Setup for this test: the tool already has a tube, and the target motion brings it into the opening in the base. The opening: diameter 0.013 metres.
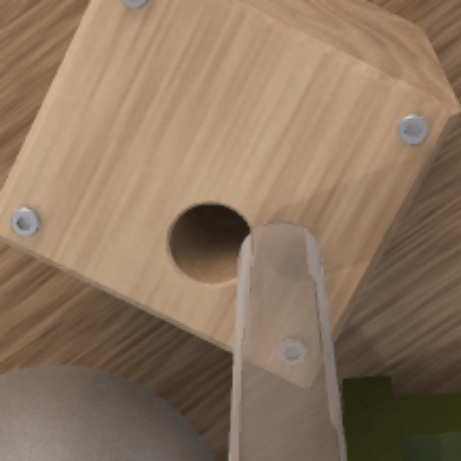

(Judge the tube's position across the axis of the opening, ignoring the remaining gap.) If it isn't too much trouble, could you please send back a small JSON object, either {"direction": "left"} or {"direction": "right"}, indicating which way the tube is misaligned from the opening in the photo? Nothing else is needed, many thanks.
{"direction": "right"}
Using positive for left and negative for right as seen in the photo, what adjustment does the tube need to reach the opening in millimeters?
+10.5 mm
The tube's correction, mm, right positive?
-10.5 mm
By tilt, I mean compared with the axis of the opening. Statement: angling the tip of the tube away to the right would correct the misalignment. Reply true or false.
true
